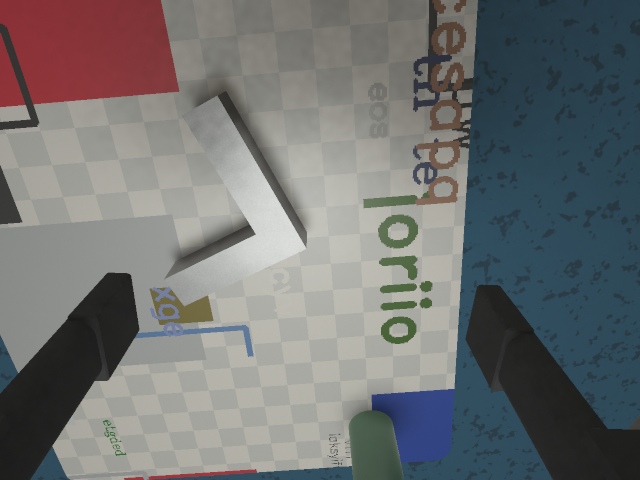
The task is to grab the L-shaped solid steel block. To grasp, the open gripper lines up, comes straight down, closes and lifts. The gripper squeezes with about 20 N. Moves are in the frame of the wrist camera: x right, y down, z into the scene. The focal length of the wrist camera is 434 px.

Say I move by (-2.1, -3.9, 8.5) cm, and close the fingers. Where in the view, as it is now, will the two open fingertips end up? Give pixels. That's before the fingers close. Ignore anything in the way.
(165, 203) and (373, 210)

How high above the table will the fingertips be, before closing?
1.1 cm

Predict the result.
It's held firmly, and lifts cleanly.

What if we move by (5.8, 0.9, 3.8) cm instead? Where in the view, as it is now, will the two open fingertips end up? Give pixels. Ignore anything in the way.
(319, 312) and (579, 320)

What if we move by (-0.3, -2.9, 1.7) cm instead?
(147, 213) and (446, 224)

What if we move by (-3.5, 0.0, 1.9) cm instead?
(60, 295) and (357, 304)

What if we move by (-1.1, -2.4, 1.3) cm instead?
(120, 227) and (427, 238)

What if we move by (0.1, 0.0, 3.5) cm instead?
(176, 290) and (443, 298)

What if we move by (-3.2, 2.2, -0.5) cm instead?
(23, 376) and (373, 385)

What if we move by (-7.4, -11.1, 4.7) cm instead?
(8, 25) and (262, 37)
